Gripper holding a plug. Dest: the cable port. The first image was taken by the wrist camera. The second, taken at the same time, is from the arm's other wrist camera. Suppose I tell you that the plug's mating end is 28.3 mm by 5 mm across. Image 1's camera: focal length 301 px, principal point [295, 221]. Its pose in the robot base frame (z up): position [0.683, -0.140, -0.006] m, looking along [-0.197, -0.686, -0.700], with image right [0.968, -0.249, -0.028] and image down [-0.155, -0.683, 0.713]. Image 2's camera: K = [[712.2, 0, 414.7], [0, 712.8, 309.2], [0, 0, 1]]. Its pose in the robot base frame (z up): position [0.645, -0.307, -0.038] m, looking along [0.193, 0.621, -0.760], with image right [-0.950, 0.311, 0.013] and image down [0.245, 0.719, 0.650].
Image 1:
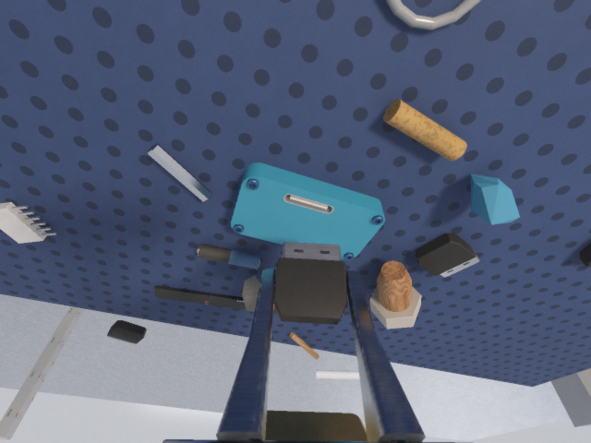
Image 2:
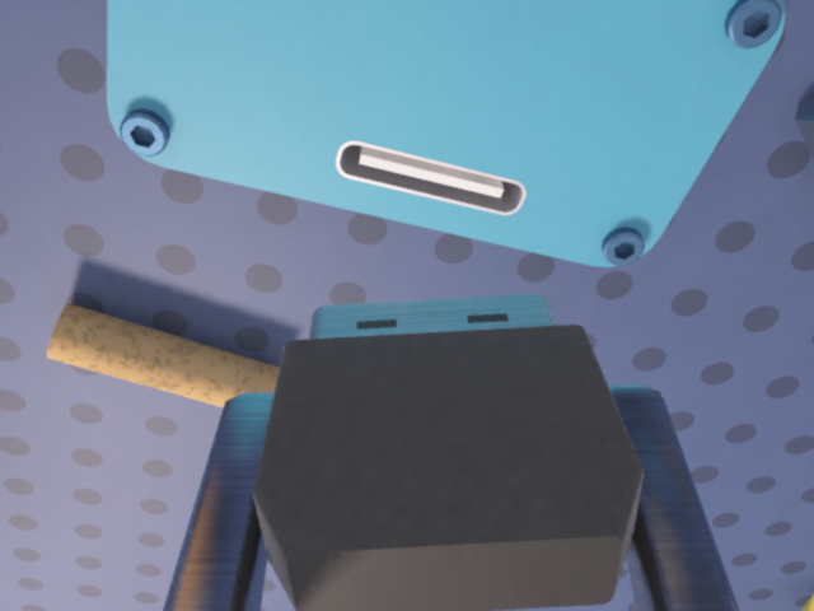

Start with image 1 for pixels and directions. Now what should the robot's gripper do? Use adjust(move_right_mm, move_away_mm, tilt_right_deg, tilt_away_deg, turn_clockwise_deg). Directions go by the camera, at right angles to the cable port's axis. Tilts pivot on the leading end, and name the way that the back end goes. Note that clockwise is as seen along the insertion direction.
adjust(-1.2, 0.4, 2, -8, 18)
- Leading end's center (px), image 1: [311, 245]
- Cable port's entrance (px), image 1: [308, 204]
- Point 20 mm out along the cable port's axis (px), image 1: [309, 229]
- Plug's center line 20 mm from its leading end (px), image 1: [310, 283]
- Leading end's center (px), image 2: [430, 316]
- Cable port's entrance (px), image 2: [432, 179]
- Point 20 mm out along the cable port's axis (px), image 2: [437, 257]
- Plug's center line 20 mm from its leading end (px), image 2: [441, 429]
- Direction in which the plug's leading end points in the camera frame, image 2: [-0.03, -0.54, 0.84]
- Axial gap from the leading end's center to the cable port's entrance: 31.1 mm
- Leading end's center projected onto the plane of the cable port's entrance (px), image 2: [424, 182]
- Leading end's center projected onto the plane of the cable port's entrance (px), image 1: [311, 203]
